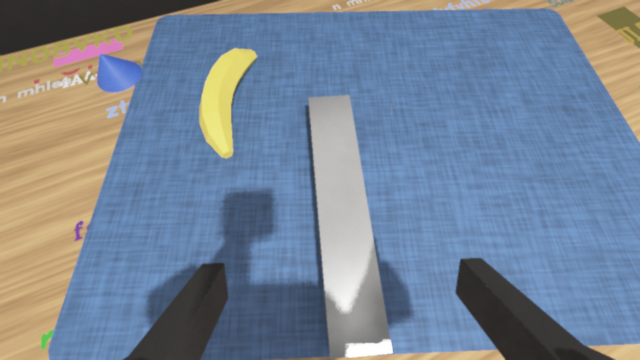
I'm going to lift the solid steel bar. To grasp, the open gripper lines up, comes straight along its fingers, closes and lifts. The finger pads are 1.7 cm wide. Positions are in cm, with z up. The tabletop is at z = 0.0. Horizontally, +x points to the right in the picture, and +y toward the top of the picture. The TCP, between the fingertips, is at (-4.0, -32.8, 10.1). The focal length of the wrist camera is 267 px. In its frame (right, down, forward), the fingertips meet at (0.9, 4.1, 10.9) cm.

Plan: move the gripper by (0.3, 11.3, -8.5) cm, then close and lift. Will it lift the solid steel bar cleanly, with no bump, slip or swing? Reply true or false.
false

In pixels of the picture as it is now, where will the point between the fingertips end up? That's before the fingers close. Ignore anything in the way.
(334, 149)

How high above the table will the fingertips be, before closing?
1.5 cm

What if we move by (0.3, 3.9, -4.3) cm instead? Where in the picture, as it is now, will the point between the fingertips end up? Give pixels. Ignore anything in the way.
(339, 217)

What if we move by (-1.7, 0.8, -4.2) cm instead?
(306, 269)

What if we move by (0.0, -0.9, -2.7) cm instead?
(338, 302)

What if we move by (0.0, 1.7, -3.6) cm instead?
(336, 252)
